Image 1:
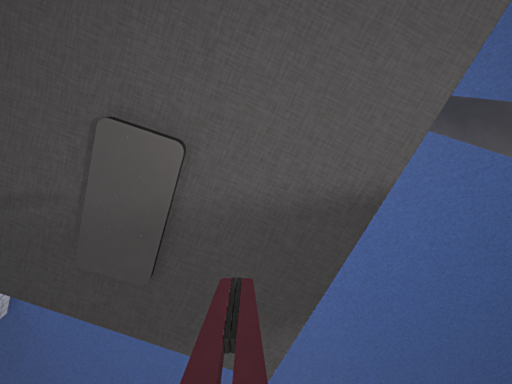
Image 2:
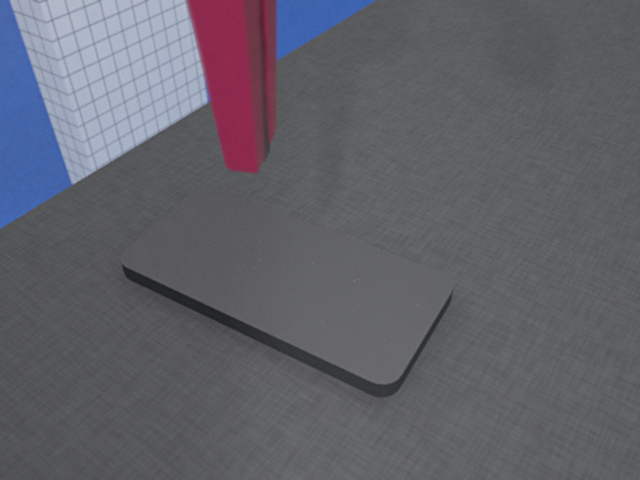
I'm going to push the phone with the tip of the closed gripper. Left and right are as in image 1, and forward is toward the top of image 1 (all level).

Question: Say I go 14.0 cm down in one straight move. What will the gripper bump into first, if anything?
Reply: Nothing
